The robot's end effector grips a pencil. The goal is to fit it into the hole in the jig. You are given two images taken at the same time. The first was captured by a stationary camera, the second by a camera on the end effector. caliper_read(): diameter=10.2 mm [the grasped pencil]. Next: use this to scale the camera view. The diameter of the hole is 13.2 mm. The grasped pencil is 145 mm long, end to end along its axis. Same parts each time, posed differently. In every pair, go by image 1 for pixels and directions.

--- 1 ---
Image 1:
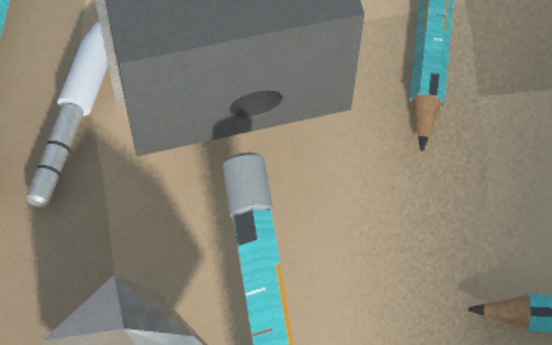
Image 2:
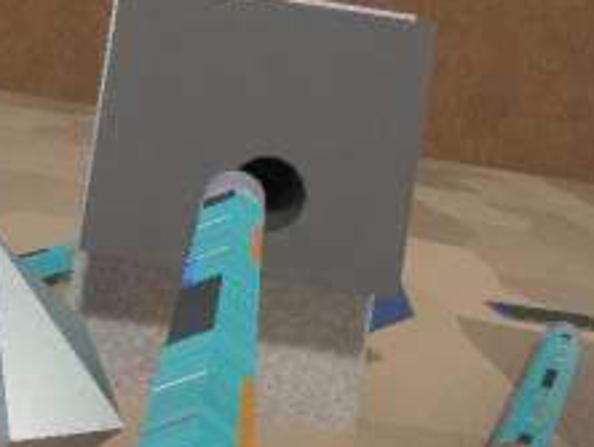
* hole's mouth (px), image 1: (256, 104)
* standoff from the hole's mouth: 13 mm

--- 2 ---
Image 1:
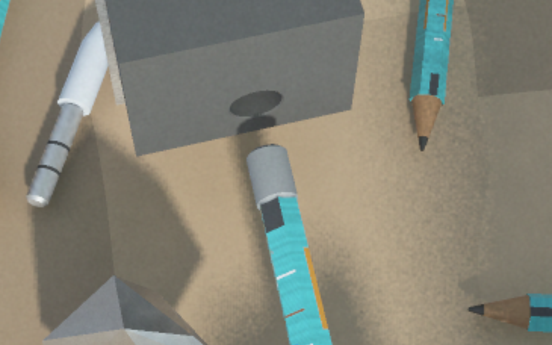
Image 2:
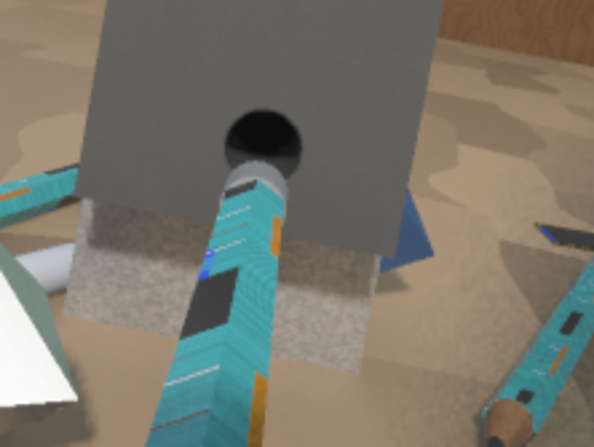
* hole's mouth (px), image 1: (256, 104)
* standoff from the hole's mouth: 11 mm
